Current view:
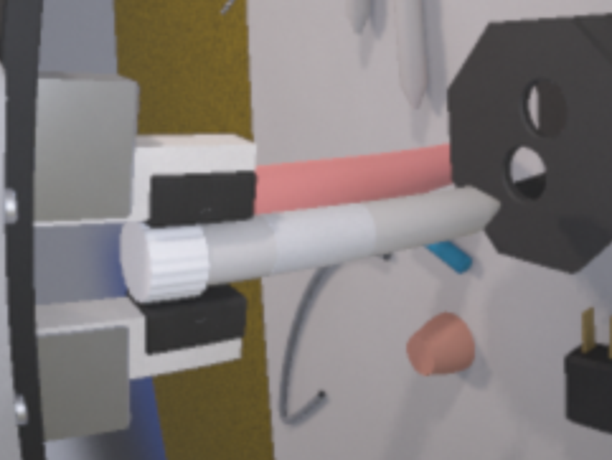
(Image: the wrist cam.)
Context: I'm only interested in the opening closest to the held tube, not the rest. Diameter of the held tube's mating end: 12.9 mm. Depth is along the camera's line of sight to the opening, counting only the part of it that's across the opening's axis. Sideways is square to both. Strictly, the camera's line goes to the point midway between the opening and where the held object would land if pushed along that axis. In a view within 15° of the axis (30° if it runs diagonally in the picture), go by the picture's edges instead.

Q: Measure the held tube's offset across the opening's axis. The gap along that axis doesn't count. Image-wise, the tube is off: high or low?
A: Low

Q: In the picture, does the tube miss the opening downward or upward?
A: It misses downward in the picture.

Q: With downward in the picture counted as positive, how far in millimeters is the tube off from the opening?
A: +5.7 mm

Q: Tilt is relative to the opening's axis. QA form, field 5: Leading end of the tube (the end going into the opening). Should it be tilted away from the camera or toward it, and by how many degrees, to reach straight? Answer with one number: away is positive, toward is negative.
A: -9°

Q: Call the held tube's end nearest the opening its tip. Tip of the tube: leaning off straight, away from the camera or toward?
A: Away

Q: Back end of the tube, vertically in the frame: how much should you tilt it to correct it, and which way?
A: 4°, down

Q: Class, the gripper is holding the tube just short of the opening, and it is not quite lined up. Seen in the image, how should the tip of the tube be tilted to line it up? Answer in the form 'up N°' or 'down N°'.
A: up 4°
